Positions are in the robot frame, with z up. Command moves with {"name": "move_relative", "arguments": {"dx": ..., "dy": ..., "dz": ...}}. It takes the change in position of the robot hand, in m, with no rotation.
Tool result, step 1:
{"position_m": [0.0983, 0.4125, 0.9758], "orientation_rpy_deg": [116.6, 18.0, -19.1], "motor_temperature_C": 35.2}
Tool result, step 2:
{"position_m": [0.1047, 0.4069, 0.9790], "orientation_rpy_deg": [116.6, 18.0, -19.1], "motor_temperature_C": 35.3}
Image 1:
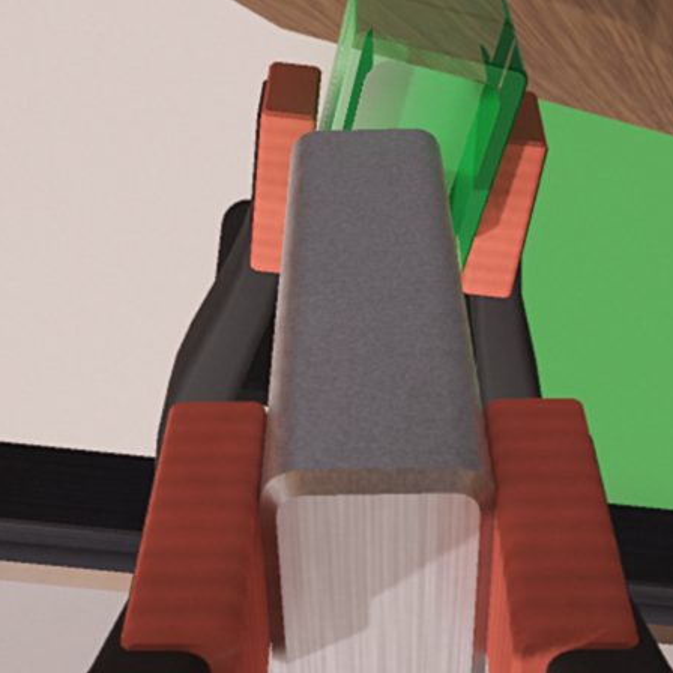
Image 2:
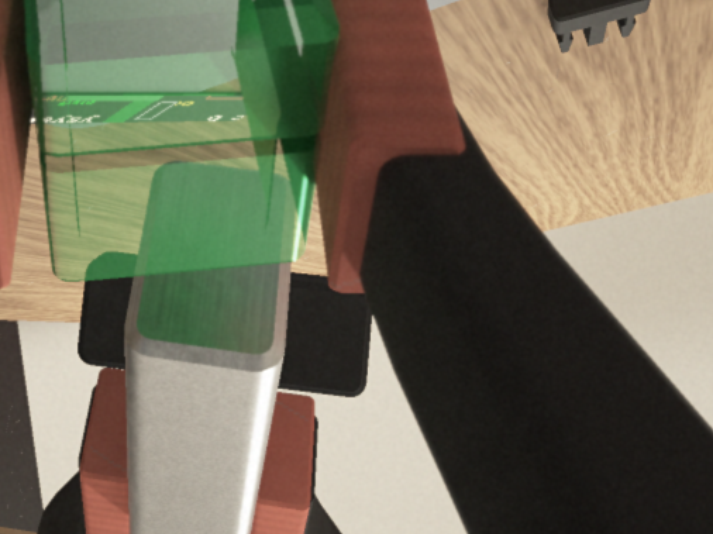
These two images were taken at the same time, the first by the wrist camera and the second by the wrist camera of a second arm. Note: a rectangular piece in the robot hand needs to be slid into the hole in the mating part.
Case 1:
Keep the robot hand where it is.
{"name": "move_relative", "arguments": {"dx": 0.0000, "dy": 0.0000, "dz": 0.0000}}
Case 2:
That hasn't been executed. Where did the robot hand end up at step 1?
[0.0983, 0.4125, 0.9758]
